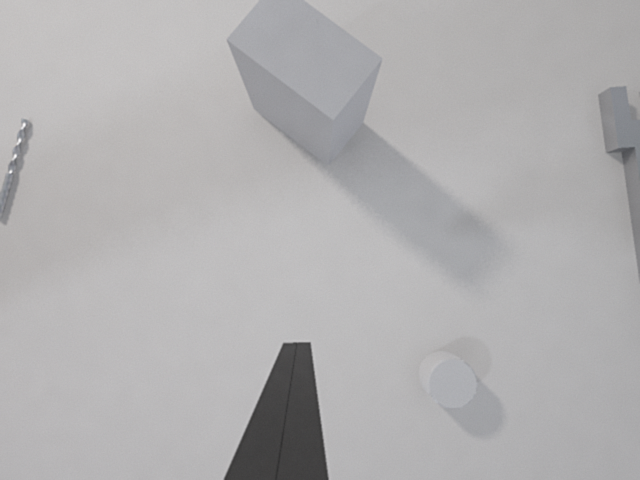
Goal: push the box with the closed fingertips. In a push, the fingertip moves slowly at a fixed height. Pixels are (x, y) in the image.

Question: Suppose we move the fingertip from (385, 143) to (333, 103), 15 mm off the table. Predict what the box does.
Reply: It slides, and turns counterclockwise by about 15° (seen from above).
